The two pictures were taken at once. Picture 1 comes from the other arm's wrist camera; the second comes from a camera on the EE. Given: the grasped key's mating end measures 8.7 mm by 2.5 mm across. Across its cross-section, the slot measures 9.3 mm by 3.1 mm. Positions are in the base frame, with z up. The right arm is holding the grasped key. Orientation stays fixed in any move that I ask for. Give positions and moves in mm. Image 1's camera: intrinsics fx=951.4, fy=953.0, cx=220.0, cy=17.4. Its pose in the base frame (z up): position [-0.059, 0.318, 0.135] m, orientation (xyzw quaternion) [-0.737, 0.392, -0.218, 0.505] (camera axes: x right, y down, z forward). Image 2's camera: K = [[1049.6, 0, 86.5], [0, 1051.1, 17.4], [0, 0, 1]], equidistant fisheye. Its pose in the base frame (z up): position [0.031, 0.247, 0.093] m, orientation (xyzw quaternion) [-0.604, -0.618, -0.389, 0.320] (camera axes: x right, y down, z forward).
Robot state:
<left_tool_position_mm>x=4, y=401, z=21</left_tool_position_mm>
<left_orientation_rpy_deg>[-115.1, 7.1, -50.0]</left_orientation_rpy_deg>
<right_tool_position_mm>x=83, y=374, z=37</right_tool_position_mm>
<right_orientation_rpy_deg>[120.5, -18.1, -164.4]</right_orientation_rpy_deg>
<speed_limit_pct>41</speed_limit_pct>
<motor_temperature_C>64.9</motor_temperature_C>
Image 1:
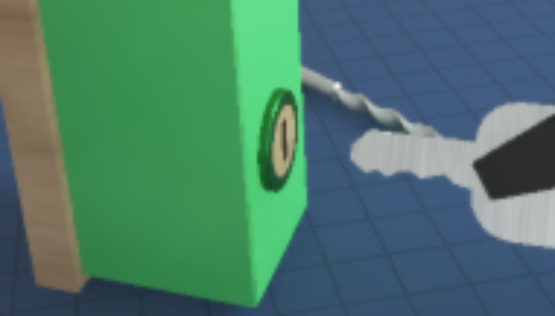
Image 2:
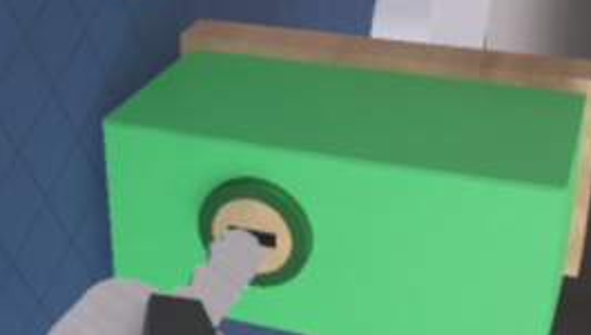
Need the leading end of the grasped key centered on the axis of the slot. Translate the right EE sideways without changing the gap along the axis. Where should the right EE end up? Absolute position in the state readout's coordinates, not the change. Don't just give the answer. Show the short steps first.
Now at x=83, y=374, z=37
Move by x=10, y=3, z=-6
x: 83 + 10 = 93
y: 374 + 3 = 377
z: 37 - 6 = 31
Answer: x=93, y=377, z=31
